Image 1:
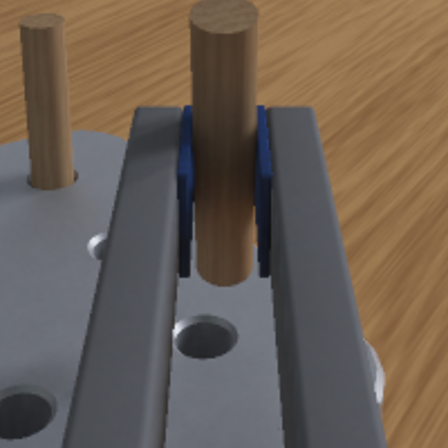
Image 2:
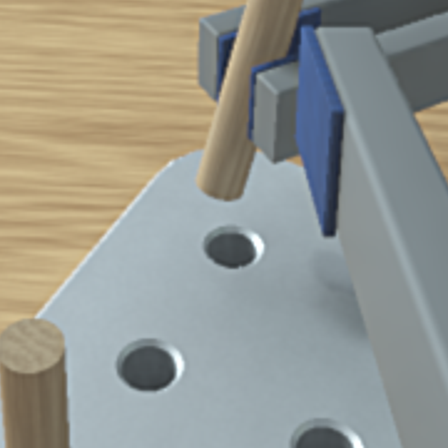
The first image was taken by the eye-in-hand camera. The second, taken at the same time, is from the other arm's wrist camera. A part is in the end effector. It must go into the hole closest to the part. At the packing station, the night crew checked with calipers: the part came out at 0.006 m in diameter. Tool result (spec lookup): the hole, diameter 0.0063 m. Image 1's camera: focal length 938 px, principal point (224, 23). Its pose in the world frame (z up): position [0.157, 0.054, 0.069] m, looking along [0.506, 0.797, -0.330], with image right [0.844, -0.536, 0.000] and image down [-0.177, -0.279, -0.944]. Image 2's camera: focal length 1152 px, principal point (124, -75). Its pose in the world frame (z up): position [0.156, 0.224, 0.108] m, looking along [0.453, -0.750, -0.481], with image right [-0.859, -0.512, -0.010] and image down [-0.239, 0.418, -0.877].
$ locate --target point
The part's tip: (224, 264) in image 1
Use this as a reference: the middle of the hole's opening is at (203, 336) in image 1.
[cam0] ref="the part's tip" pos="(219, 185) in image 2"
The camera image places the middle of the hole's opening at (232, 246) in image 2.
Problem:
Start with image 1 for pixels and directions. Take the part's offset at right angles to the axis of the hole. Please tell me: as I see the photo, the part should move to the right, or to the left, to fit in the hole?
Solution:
To the left
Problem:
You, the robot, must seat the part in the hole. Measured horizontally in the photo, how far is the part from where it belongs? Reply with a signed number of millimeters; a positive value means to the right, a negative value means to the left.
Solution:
+2.3 mm
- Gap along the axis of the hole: 8.4 mm
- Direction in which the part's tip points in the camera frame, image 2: [-0.22, 0.90, 0.37]
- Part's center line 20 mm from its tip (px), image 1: (224, 118)
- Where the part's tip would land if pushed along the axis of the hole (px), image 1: (224, 331)
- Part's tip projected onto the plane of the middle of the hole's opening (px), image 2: (217, 237)
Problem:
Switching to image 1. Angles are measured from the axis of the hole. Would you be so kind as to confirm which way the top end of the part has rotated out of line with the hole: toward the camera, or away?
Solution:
Toward
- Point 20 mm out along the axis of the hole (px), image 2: (238, 118)
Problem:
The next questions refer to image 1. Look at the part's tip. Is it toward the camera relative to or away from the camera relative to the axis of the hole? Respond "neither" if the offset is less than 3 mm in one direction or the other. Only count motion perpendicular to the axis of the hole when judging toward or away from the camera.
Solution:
neither
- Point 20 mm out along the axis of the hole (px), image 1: (202, 170)
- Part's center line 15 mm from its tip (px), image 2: (251, 81)
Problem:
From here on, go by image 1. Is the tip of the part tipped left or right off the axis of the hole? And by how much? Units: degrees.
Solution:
0 deg
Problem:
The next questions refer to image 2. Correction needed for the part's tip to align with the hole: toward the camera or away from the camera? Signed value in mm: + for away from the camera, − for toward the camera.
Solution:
-1.4
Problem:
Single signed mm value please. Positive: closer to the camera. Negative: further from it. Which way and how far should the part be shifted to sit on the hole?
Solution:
1.4
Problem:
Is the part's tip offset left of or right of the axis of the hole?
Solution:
Left
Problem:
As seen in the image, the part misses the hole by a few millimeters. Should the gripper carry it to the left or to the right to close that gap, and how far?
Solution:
To the right, 1.9 mm
